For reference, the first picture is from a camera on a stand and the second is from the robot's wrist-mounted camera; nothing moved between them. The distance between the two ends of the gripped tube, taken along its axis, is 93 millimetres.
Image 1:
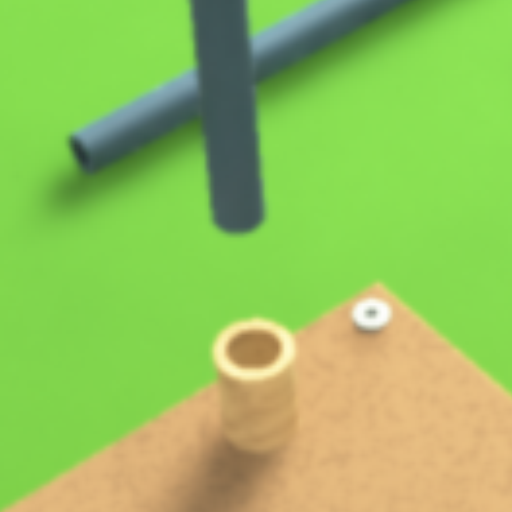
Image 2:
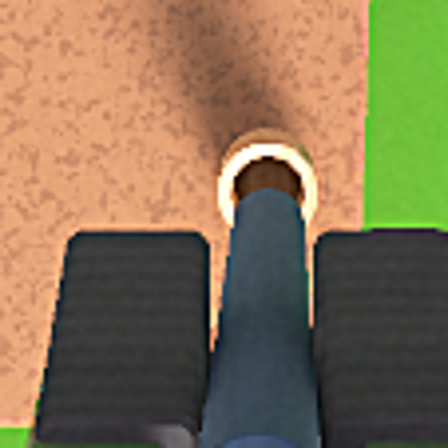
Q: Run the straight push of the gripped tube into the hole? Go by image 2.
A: Yes. It's lined up and straight, so push it straight in.
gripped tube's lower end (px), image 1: [238, 215]
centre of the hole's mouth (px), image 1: [254, 349]
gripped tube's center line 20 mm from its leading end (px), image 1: [227, 93]
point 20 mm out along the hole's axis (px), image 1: [242, 237]
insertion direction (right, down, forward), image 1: [-0.01, 0.65, 0.76]
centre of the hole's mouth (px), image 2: [267, 193]
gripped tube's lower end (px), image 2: [268, 225]
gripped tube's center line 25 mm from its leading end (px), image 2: [266, 271]
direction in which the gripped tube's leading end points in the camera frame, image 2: [-0.01, -0.13, 0.99]
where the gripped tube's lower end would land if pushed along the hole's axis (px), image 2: [267, 190]
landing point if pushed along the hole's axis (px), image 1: [252, 350]
